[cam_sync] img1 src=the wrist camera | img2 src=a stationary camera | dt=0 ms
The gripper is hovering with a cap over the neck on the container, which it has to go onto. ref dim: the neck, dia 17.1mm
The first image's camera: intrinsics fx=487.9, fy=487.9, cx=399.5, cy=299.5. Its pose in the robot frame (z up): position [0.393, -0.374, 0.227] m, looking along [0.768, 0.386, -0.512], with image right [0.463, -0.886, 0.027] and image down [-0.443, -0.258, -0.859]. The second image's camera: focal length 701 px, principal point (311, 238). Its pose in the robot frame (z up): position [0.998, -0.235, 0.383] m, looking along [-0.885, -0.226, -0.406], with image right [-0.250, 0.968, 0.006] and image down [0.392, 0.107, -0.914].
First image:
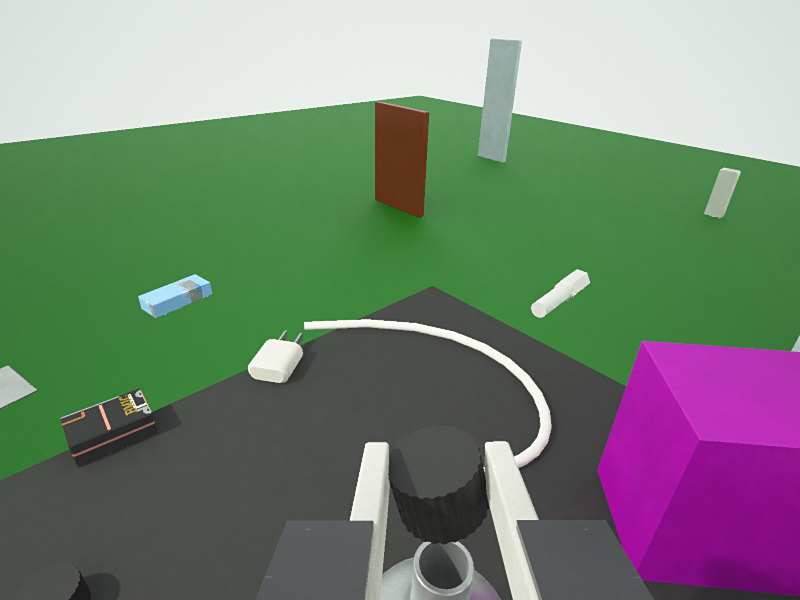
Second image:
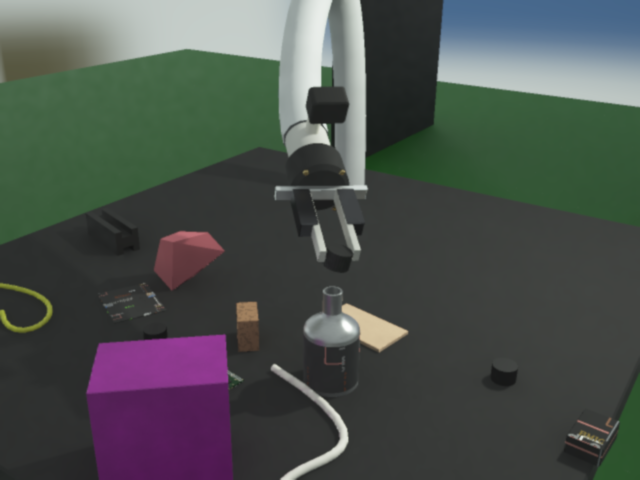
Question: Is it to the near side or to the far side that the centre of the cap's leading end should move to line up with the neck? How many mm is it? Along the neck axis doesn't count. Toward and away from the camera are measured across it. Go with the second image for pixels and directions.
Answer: Far side, 0.8 mm
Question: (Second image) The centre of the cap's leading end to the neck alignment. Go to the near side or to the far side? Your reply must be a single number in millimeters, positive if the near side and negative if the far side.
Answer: -0.8
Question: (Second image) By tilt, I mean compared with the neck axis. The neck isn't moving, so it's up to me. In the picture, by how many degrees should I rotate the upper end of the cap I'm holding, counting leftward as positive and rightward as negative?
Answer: 14°
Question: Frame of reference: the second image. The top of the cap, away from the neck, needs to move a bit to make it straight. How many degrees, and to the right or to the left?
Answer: 14° to the left
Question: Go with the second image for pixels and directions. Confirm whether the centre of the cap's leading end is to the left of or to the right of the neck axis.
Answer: Right
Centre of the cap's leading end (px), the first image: (443, 503)
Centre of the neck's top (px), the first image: (443, 563)
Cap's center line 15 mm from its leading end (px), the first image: (433, 461)
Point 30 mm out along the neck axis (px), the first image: (452, 494)
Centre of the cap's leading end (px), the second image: (335, 265)
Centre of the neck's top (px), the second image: (332, 290)
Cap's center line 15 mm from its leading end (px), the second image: (340, 250)
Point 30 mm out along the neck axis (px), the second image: (333, 259)
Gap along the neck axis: 24.7 mm
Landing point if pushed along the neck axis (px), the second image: (334, 291)
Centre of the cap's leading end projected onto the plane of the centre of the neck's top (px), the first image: (437, 559)
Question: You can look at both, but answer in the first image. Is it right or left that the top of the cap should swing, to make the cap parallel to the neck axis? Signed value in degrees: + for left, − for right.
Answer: -14
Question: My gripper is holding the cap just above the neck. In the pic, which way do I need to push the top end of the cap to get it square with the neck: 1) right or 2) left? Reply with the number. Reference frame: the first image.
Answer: 1
